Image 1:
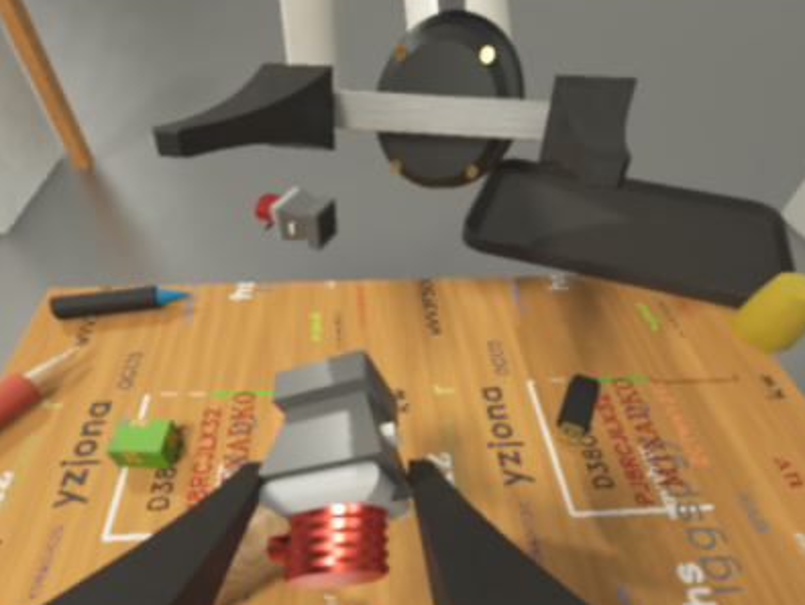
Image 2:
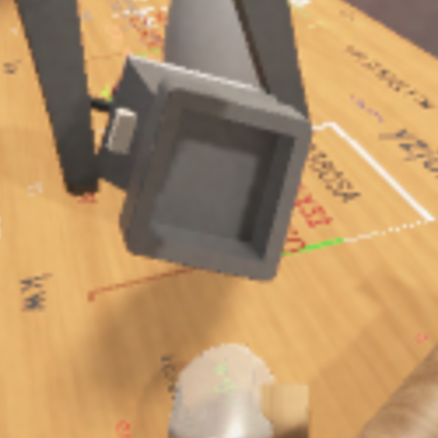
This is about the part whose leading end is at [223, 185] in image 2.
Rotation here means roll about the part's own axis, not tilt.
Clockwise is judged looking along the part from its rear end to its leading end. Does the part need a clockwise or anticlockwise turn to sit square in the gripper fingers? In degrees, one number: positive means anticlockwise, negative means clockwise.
-22.1

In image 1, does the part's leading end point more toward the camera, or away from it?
Away

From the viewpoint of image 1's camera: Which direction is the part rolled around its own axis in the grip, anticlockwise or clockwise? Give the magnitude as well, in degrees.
Anticlockwise, 22.1°
